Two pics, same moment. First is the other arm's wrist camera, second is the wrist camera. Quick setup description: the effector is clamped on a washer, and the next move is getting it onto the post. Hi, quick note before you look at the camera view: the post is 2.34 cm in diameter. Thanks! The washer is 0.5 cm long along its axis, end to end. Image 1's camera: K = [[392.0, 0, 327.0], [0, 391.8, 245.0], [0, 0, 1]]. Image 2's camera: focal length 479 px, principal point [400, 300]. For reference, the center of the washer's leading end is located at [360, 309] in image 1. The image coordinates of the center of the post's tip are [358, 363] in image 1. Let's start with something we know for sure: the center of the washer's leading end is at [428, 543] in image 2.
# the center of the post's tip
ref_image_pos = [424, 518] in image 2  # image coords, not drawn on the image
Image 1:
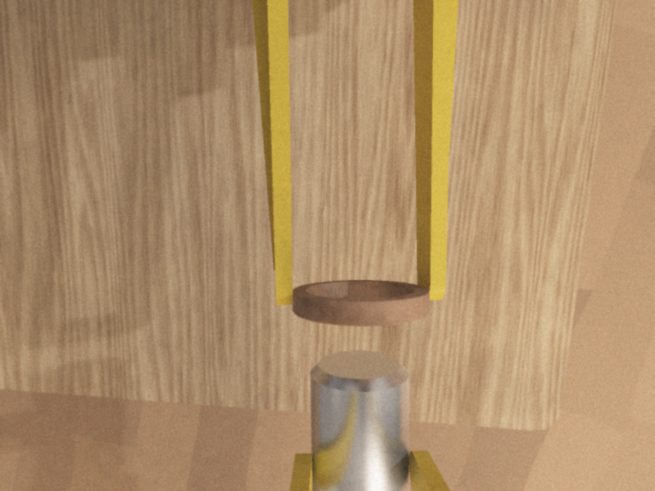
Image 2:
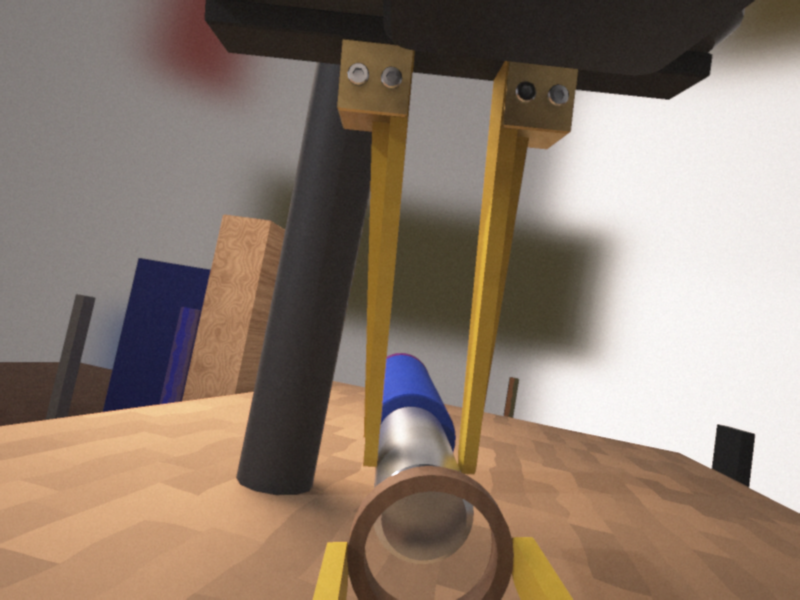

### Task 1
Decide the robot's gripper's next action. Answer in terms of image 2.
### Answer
Shift the washer 1 mm away from the camera. Then push it straight on.
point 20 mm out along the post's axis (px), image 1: [358, 279]
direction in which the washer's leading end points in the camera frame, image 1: [0.01, 1.00, 0.05]
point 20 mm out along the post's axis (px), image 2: [432, 570]
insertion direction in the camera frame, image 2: [-0.03, -0.03, 1.00]
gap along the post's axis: 13 mm
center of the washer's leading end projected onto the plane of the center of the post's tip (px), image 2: [423, 512]
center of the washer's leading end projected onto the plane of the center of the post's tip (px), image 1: [360, 364]
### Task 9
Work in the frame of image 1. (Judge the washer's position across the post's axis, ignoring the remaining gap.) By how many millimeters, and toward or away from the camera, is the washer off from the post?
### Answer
1 mm toward the camera.
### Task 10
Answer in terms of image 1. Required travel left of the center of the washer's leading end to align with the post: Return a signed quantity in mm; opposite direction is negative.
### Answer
0
